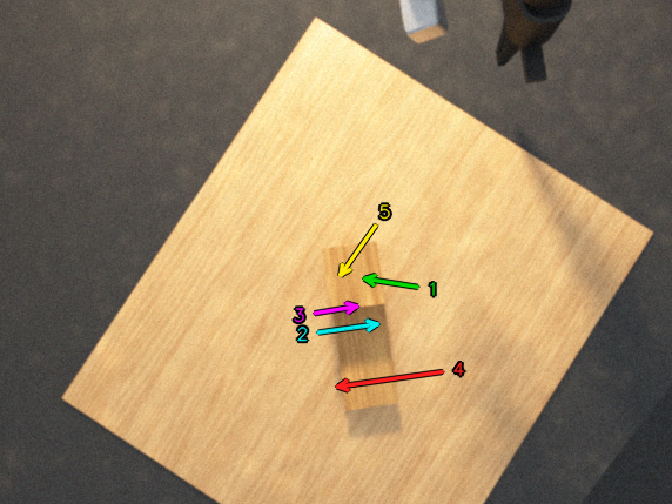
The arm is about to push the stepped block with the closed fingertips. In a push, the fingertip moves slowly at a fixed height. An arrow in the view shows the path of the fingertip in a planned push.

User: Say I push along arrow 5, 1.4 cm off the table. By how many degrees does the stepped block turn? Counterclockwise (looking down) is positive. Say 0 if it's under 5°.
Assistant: 12
